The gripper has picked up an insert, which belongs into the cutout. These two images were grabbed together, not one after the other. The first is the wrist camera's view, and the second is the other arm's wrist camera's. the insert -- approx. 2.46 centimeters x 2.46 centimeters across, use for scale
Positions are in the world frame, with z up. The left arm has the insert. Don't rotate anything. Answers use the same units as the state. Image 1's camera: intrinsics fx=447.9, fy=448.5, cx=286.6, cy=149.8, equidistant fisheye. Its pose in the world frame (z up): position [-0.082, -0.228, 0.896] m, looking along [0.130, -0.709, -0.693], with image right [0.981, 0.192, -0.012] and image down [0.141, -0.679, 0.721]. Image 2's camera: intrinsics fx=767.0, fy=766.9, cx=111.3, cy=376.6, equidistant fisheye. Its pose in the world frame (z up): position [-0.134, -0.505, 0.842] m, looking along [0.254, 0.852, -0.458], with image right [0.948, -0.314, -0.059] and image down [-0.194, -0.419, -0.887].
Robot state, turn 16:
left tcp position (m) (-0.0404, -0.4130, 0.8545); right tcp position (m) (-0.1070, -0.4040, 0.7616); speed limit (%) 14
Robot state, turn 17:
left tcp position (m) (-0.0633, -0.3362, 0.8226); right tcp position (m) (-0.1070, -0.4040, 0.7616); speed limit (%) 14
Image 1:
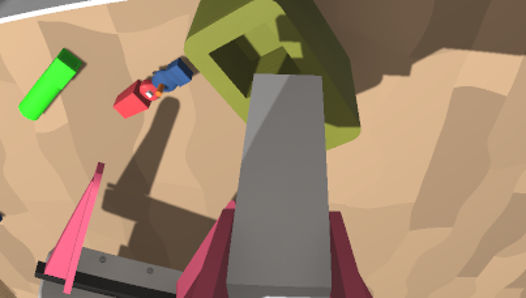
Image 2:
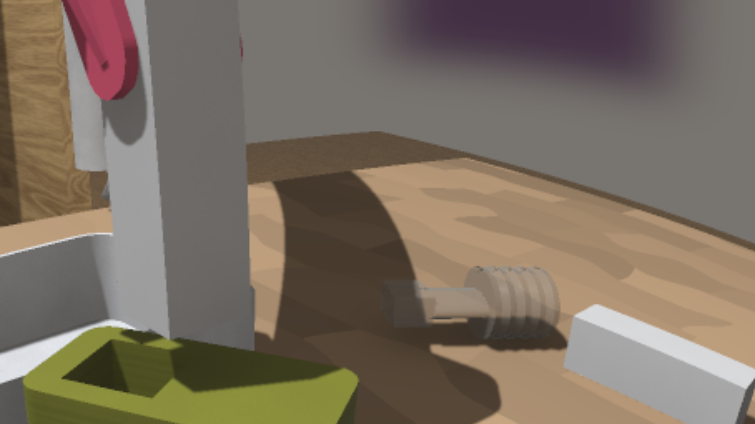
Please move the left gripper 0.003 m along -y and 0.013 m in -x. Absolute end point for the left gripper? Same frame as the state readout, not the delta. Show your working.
Now at (-0.0633, -0.3362, 0.8226)
Move by (-0.0130, -0.0030, 0.0000)
x: -0.0633 - 0.0130 = -0.0763
y: -0.3362 - 0.0030 = -0.3392
z: 0.8226 + 0.0000 = 0.8226
Answer: (-0.0763, -0.3392, 0.8226)
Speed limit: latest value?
14%
